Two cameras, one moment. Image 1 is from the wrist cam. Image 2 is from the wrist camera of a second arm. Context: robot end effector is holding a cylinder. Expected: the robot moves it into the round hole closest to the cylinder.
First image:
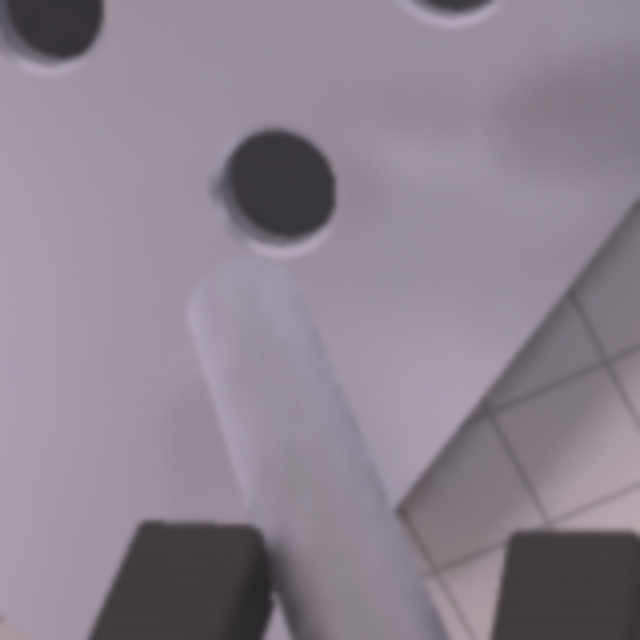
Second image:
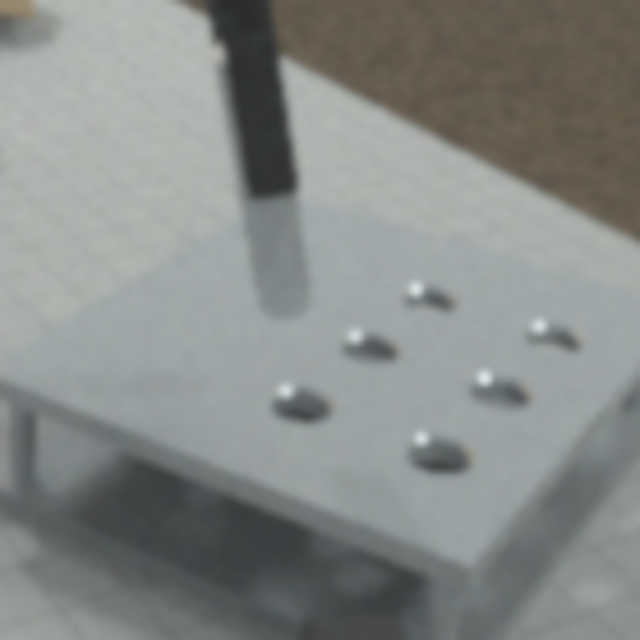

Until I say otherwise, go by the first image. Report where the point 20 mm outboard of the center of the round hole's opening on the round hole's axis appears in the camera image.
(218, 249)

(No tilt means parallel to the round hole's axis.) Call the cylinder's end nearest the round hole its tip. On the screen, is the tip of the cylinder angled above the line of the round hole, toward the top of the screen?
Yes

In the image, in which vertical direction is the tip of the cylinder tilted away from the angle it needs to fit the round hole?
Up

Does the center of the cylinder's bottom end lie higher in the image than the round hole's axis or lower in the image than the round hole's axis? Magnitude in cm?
0.44 cm lower

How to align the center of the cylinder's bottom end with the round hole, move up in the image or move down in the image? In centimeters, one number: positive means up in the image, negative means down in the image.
0.44

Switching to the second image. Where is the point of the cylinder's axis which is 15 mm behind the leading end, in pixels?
(275, 238)

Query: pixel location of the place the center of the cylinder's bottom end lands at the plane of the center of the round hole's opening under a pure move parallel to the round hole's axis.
(276, 410)

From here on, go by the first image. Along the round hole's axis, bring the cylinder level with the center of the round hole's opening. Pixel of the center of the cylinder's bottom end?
(301, 242)

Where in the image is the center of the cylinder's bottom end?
(245, 307)

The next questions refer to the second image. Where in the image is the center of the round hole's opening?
(301, 404)

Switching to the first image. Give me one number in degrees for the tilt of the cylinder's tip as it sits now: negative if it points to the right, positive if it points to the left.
+22°

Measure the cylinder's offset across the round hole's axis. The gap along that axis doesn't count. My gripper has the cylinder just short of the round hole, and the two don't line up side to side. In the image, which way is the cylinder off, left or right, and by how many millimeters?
Right, 2.0 mm

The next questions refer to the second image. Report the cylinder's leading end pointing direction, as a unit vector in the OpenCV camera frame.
[0.15, 0.72, 0.68]

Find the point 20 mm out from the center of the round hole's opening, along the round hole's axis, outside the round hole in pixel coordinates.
(310, 297)

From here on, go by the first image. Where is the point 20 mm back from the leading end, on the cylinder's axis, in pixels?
(294, 443)

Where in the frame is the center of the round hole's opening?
(276, 190)

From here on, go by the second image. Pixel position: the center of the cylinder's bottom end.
(285, 300)
